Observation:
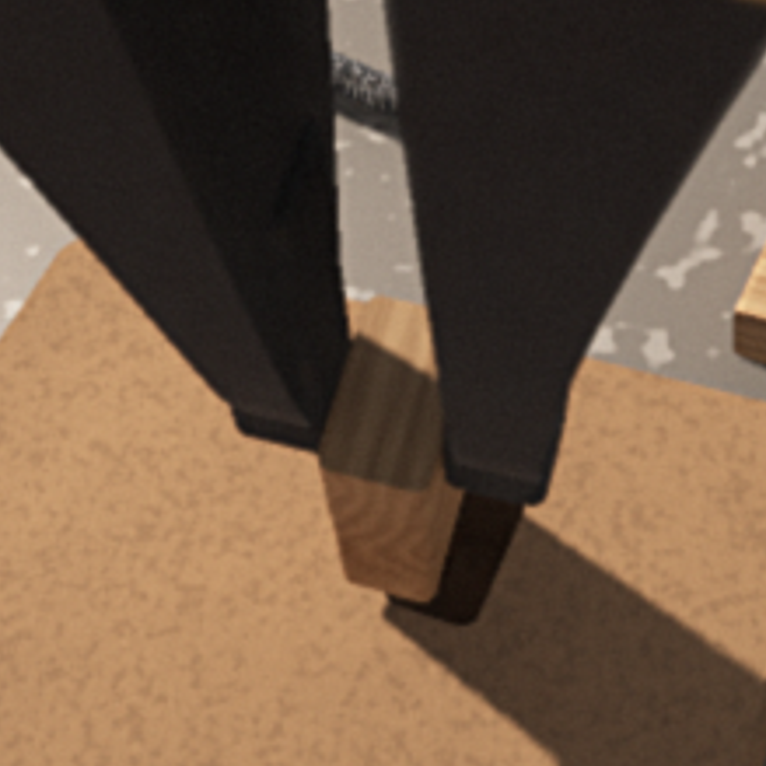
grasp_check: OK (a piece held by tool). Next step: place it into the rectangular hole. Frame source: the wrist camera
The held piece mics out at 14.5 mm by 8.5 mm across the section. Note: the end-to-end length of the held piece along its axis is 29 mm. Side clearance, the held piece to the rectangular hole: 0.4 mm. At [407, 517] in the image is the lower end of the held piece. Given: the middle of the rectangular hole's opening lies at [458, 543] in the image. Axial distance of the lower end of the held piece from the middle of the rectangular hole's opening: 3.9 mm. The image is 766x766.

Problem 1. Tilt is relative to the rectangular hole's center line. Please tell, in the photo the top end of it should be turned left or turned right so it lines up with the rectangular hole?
left
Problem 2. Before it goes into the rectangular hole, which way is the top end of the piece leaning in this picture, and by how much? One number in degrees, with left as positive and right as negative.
-5°
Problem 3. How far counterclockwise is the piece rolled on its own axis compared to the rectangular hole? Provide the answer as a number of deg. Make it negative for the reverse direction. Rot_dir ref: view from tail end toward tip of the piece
7
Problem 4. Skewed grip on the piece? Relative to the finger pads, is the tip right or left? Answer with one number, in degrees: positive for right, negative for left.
-1
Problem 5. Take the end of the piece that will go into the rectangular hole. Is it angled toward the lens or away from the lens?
Away from the lens
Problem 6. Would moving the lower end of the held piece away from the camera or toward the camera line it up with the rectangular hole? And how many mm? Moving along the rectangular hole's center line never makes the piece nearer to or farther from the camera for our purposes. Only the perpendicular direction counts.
2 mm toward
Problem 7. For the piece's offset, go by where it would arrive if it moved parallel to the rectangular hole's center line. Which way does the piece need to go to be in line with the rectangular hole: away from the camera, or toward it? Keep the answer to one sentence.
It needs to go toward the camera.
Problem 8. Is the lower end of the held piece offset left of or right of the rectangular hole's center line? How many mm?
4 mm left
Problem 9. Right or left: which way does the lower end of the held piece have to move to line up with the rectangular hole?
right
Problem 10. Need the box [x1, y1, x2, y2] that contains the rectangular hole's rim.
[379, 463, 534, 630]
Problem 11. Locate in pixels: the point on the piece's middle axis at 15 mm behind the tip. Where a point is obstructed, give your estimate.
[402, 458]
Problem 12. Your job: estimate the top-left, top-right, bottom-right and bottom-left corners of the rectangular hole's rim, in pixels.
[444, 463], [534, 488], [472, 630], [379, 600]
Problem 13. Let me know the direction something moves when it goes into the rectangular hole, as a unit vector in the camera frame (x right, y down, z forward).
[0.16, 0.57, 0.81]
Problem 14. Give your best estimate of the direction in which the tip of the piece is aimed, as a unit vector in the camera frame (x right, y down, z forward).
[0.01, 0.41, 0.91]
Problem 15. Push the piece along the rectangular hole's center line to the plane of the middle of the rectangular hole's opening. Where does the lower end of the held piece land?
[414, 538]
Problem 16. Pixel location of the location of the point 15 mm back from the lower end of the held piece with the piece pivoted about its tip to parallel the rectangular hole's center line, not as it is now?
[376, 429]
